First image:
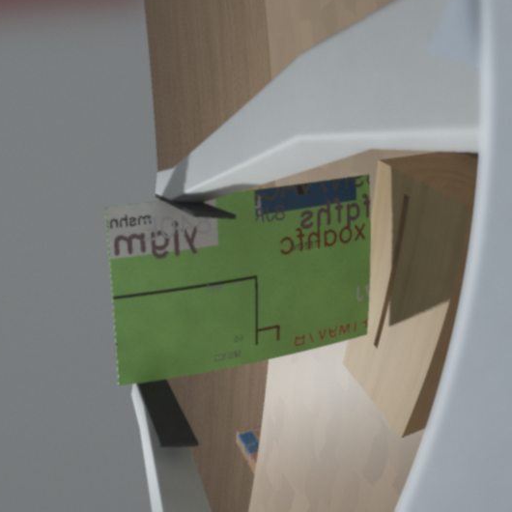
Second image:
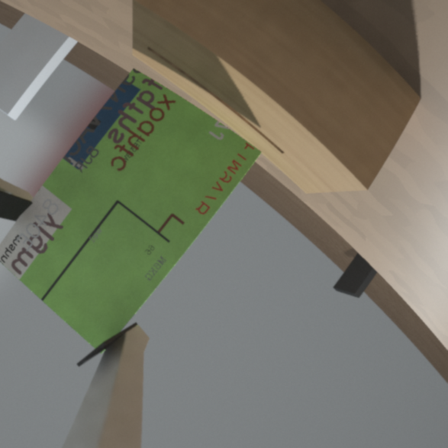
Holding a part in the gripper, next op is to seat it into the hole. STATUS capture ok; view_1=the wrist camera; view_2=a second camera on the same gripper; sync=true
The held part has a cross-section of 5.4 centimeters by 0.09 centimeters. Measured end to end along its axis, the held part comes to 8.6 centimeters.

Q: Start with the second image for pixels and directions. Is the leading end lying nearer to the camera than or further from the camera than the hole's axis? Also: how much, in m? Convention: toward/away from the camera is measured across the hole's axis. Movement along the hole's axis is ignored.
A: further, 0.008 m
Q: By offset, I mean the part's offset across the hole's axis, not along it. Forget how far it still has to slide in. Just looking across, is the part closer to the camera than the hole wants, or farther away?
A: farther away
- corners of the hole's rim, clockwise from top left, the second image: [147, 46], [284, 152], [282, 153], [147, 49]
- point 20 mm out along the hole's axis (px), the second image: [181, 144]
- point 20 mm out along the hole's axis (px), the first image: [342, 289]
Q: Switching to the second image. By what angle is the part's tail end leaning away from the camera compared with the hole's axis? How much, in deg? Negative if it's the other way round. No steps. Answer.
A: 0
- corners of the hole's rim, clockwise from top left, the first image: [404, 193], [409, 196], [377, 348], [373, 344]
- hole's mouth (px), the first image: [392, 277]
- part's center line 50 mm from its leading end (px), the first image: [232, 283]
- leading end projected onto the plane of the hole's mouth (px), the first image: [380, 254]
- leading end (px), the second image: [195, 106]
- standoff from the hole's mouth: 0.004 m
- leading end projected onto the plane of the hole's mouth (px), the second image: [203, 96]
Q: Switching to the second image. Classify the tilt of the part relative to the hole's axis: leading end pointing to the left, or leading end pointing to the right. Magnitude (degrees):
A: 0°
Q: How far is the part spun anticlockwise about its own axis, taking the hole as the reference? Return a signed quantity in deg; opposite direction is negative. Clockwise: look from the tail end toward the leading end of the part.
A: 15
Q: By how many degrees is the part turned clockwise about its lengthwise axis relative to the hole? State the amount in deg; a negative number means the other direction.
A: -15
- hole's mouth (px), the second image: [217, 98]
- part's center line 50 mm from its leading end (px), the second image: [106, 220]
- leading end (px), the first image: [370, 257]
